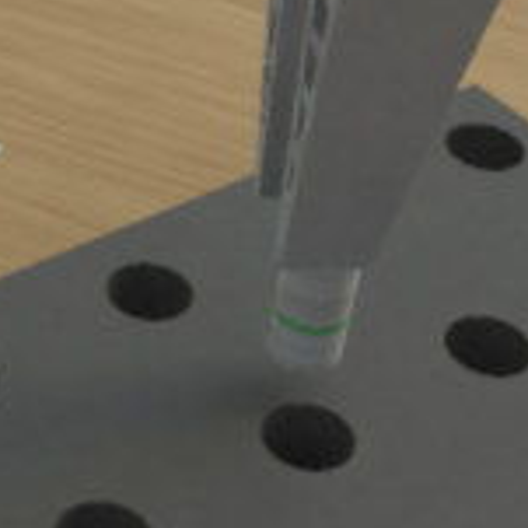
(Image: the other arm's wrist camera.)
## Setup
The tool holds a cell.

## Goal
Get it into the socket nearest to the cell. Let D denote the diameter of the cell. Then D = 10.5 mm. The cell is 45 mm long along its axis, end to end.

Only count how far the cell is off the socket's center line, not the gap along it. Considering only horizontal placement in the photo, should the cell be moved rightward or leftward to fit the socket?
It should be moved rightward.

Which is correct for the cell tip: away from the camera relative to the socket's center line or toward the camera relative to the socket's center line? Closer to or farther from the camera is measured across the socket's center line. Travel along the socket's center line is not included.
Away

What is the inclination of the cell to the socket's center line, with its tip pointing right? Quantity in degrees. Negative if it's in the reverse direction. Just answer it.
0.9

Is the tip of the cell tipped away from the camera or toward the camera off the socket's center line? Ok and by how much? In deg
Toward, 2.3°

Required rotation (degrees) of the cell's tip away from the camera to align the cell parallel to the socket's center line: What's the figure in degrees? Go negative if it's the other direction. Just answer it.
2.3
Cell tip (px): [303, 351]
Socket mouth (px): [307, 436]
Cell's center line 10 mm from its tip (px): [314, 296]
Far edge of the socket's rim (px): [315, 404]
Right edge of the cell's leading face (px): [338, 359]
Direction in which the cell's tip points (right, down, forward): [-0.05, 0.76, 0.65]
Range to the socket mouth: 25.9 cm
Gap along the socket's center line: 0.47 cm
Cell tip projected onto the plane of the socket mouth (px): [297, 375]
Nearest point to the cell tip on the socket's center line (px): [313, 412]
